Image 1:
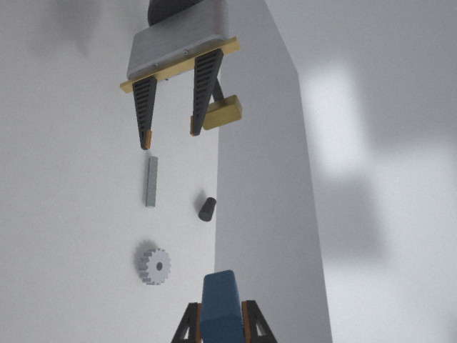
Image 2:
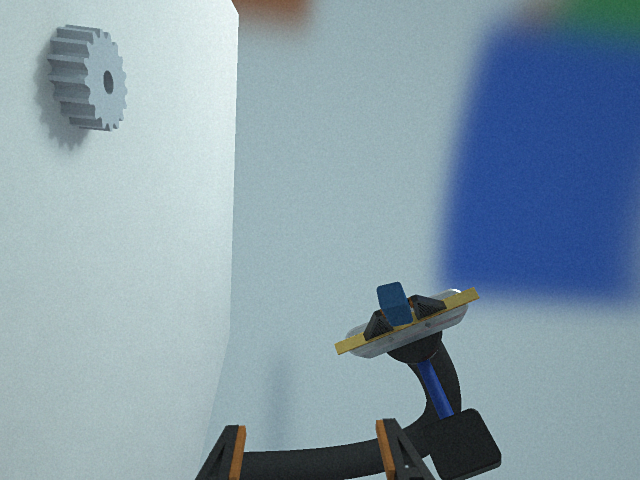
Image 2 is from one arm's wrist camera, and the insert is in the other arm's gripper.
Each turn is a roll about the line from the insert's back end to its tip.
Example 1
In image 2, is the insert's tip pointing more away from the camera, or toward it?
Toward

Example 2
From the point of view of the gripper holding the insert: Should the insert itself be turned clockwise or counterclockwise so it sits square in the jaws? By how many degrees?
Clockwise, 11 degrees

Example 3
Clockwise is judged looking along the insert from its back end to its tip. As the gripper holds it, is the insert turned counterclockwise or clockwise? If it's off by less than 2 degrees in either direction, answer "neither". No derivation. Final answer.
Counterclockwise
